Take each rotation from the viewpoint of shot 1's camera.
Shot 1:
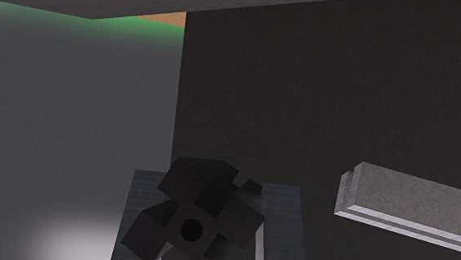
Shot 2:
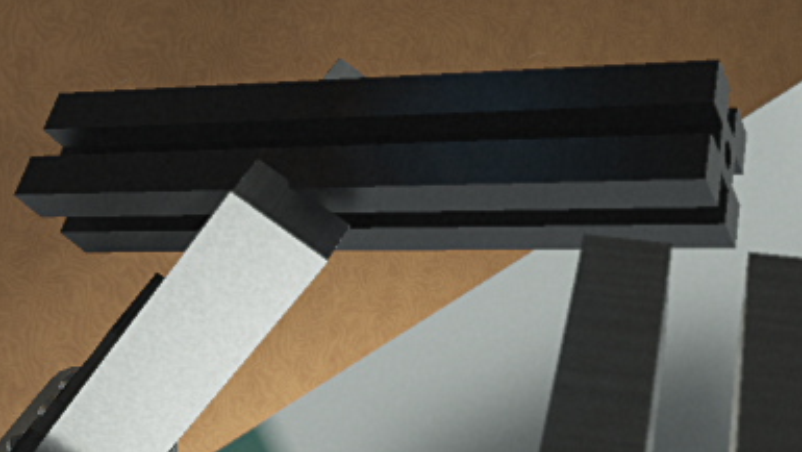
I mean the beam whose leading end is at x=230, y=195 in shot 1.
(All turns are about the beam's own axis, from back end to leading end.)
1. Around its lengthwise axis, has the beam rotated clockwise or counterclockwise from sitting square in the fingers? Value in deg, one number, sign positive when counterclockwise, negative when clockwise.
-29
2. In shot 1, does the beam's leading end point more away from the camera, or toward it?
away
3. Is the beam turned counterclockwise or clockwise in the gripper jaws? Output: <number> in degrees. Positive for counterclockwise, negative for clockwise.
-29
